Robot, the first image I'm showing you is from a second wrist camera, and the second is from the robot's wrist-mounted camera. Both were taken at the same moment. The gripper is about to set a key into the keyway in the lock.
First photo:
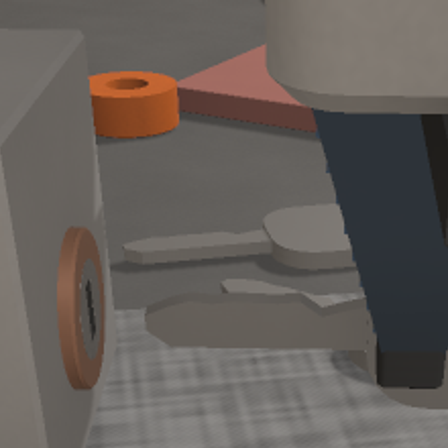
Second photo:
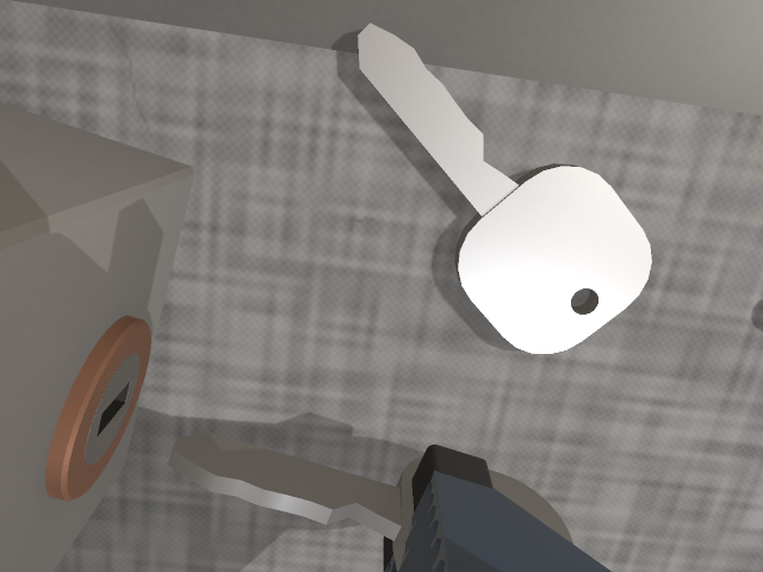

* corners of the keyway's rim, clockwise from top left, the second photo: (130, 379), (125, 402), (96, 438), (101, 413)
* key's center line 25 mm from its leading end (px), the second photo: (375, 508)
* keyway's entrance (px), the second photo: (114, 407)
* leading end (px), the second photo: (173, 451)
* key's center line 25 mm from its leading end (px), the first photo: (344, 321)
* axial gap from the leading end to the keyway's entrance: 7.6 mm
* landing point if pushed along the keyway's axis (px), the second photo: (107, 433)

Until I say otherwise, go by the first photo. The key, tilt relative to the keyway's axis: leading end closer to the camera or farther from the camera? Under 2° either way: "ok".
ok

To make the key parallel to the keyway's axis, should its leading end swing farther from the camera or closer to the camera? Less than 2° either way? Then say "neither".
neither
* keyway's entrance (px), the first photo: (90, 309)

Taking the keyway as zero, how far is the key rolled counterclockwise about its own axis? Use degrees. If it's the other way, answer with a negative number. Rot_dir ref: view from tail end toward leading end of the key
4
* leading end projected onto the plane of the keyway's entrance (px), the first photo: (86, 317)
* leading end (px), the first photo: (146, 318)
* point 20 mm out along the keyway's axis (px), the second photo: (284, 454)
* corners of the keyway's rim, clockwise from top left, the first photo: (89, 276), (95, 330), (91, 342), (85, 287)
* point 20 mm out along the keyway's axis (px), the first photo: (245, 310)

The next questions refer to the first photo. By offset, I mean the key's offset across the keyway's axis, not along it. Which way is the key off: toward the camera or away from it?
Toward the camera, 3.1 mm.

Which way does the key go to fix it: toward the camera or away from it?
Away from the camera, 3.1 mm.

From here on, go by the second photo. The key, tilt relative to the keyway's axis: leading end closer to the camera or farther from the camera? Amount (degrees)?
closer, 1°

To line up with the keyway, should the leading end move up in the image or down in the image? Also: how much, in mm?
up, 2.9 mm

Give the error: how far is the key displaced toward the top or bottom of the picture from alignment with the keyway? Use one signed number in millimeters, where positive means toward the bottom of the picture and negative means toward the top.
+2.9 mm
